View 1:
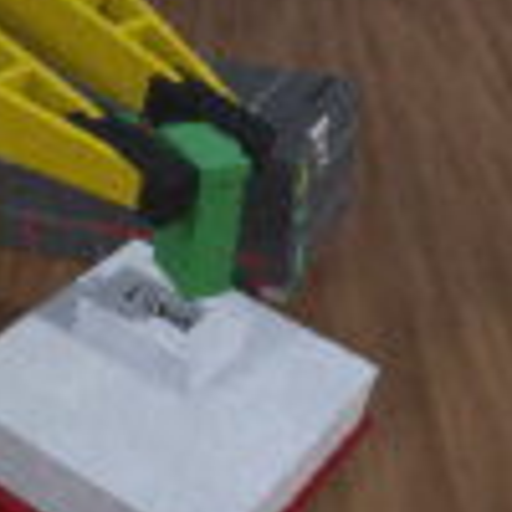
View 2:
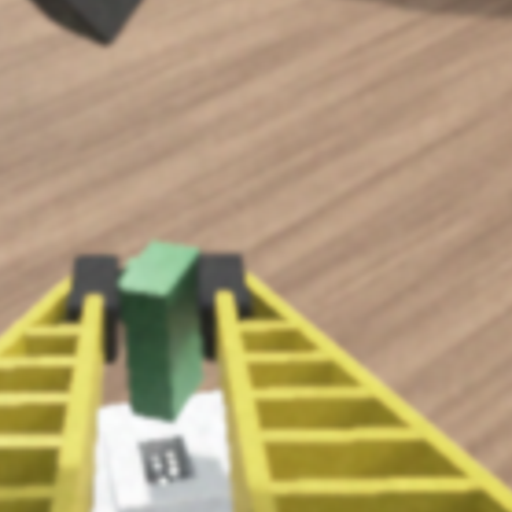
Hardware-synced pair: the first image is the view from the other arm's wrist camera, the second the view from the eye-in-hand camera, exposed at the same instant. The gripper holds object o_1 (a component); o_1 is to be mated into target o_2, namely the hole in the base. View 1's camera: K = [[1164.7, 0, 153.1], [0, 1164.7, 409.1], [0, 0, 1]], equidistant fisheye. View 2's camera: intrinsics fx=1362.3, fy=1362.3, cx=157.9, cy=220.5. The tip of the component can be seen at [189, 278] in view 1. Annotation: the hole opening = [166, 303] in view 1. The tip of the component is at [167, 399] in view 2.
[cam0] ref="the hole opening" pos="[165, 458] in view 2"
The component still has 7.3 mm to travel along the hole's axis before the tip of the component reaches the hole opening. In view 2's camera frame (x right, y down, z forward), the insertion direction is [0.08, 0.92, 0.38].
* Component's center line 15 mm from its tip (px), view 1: [200, 184]
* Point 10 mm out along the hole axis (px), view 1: [178, 247]
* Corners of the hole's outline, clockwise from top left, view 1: [120, 296], [147, 276], [211, 310], [186, 332]
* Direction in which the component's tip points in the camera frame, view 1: [-0.08, 0.76, 0.65]
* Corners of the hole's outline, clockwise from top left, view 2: [135, 440], [183, 433], [197, 478], [145, 485]
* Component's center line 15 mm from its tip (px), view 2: [161, 306]
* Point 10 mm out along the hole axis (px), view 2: [159, 395]
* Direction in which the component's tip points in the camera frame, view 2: [0.06, 0.88, 0.47]
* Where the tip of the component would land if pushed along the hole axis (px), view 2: [171, 444]
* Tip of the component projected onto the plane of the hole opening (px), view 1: [180, 318]
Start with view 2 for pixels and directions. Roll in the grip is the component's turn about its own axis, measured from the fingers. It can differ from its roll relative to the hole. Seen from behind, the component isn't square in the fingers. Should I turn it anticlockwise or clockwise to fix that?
anticlockwise
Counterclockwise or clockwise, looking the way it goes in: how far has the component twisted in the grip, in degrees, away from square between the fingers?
clockwise, 22.9 degrees
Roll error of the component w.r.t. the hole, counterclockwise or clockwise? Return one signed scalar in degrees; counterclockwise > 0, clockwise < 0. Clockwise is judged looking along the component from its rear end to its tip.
-30.7
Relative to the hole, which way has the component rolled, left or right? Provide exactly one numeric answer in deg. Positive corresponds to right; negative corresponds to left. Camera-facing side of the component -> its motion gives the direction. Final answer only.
-30.7
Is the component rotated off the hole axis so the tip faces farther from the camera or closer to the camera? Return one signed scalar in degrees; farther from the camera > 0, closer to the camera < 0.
5.3
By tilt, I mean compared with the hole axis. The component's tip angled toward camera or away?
away
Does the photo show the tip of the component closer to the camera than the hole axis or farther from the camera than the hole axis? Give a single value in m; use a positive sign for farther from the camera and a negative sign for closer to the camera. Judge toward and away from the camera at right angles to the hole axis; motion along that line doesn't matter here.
0.004
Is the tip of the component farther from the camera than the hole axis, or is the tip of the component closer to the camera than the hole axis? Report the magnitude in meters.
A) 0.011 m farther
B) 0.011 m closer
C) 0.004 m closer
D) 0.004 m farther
D
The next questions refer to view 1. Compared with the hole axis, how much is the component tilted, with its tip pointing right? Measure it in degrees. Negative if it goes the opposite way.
4.9
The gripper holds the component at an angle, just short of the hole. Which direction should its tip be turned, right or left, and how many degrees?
Left, 4.9 degrees
